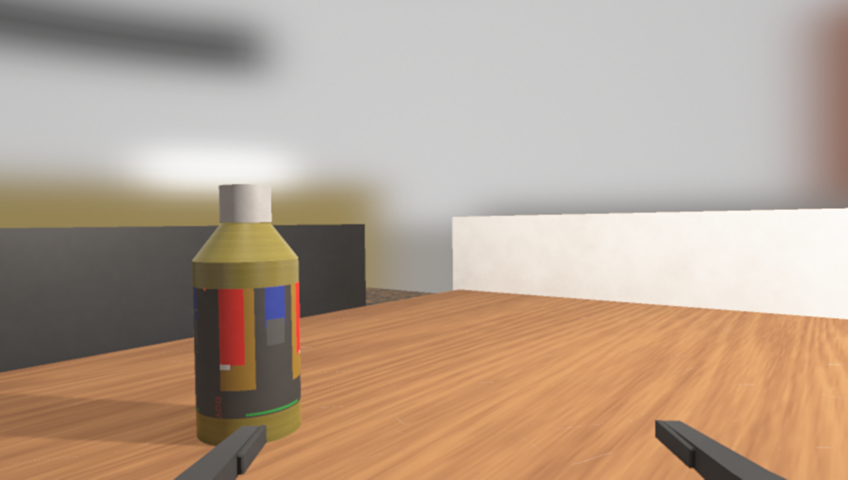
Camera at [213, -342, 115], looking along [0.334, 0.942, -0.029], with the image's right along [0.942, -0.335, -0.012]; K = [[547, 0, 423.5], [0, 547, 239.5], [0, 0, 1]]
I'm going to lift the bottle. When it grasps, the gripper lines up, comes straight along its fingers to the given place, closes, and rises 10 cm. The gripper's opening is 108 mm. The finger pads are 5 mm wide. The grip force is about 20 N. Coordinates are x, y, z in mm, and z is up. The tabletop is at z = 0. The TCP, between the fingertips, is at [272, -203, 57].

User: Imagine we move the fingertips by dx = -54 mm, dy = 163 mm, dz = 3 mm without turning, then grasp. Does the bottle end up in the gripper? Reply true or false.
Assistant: false

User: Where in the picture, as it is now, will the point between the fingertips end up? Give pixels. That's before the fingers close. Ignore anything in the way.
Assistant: [243, 330]

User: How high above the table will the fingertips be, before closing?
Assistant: 60 mm

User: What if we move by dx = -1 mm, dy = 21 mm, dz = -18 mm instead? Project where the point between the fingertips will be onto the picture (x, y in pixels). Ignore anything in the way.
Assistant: [431, 465]

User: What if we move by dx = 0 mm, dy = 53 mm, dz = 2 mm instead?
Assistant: [403, 376]
